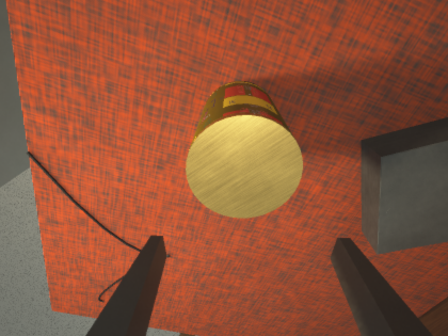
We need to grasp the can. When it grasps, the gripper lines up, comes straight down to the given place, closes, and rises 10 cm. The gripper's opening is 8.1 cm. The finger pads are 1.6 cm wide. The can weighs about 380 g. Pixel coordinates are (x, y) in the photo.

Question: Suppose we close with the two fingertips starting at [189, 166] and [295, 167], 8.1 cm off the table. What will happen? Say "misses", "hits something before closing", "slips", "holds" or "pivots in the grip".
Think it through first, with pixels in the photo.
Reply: Way in: clear.
The fingers overlap it by 2.9 cm from their tips.
Width at the pads: 7.3 cm
Once gripped, the pads press on it head-on.
Weight: about 380 g
Center of mass: [240, 140], 1.1 cm horizontally from the middle of where it's gripped
The pads can hold that.
Answer: holds
